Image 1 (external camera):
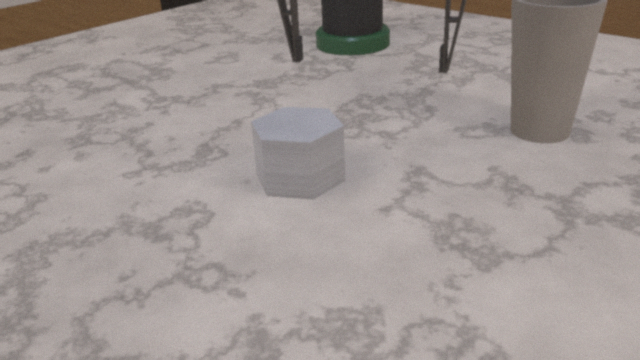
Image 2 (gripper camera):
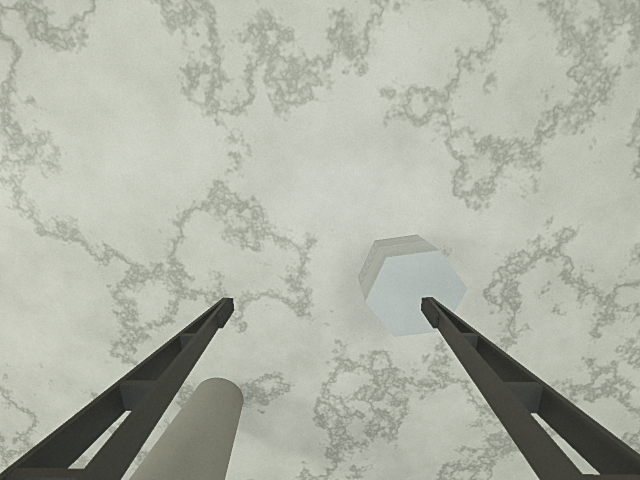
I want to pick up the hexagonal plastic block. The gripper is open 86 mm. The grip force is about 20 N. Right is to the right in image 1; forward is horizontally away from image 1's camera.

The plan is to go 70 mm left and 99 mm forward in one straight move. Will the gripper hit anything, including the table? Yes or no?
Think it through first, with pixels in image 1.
Path of the gripper's tip: [368, 66] to [265, 28]
Height above the table: 97 mm to 97 mm
Nothing is in the way.
Answer: No
